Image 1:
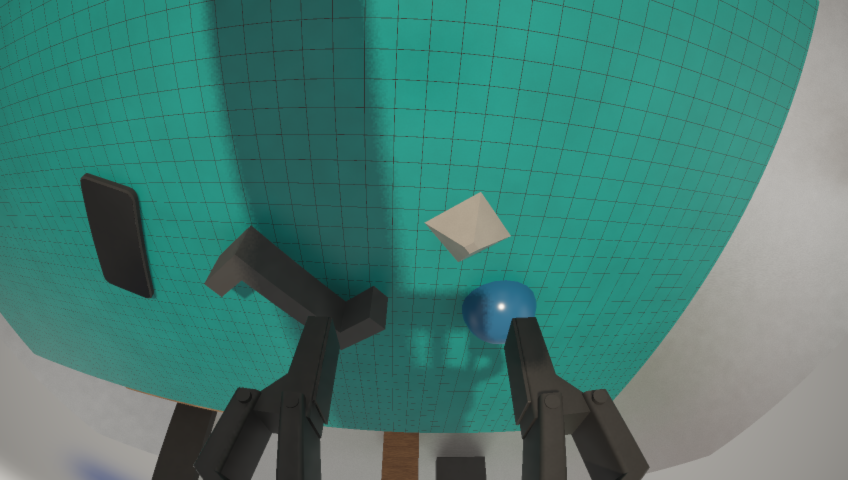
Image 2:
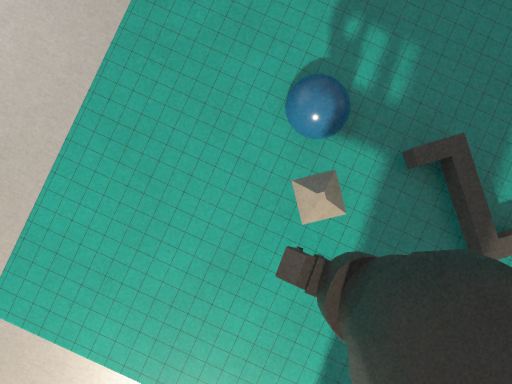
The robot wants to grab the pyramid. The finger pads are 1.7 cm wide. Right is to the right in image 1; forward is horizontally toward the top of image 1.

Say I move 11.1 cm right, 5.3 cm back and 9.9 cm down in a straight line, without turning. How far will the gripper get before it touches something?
All the way
